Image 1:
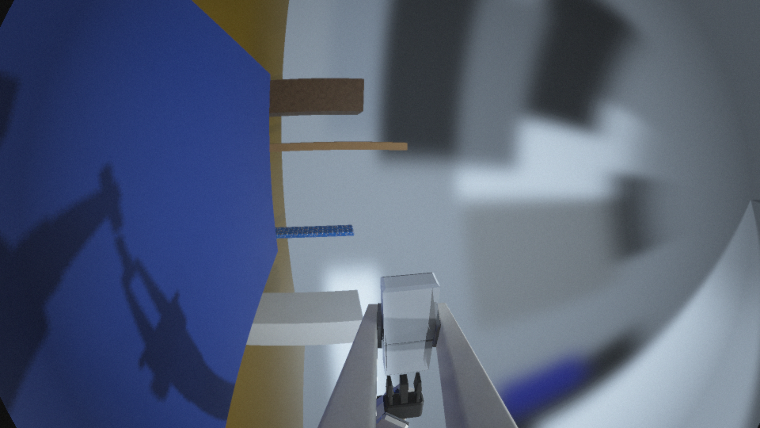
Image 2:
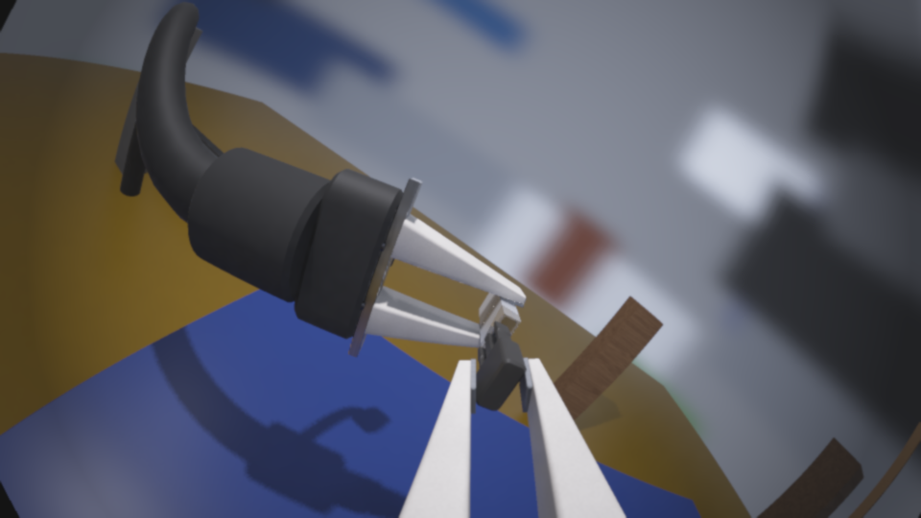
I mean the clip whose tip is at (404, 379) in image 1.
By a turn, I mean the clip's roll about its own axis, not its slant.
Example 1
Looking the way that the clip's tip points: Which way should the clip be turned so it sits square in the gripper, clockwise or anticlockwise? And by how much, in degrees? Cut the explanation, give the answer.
29° anticlockwise
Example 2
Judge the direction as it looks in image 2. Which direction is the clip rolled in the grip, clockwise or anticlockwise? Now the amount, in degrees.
29° clockwise
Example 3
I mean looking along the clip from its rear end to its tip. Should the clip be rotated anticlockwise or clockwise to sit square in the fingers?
Anticlockwise
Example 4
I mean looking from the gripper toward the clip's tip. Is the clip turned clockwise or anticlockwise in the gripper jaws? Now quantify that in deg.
29° clockwise
